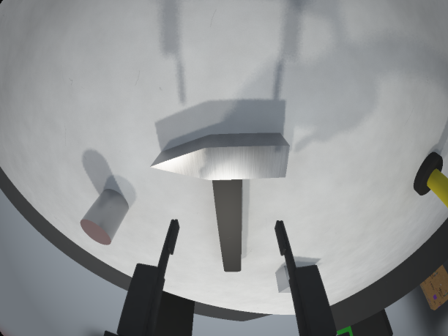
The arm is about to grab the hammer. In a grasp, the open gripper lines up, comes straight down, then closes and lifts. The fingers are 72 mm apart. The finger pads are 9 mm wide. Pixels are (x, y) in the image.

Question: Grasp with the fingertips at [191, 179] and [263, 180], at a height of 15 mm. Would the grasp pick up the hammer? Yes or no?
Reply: Yes
